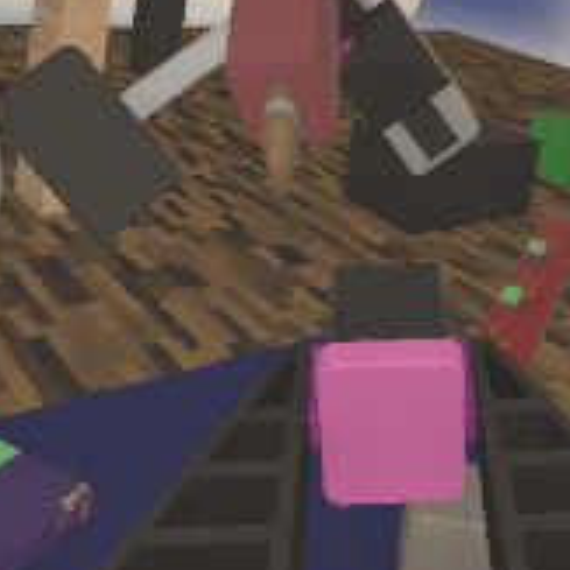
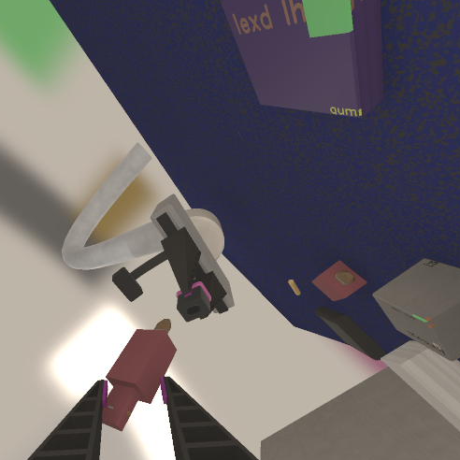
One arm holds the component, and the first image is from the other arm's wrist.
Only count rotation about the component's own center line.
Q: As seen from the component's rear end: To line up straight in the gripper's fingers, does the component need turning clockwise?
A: yes

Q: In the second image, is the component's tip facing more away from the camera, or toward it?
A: away

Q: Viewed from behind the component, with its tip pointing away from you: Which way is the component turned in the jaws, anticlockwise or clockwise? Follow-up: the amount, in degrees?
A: anticlockwise, 31°

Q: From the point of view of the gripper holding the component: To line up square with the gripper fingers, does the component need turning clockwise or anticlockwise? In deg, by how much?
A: clockwise, 31°
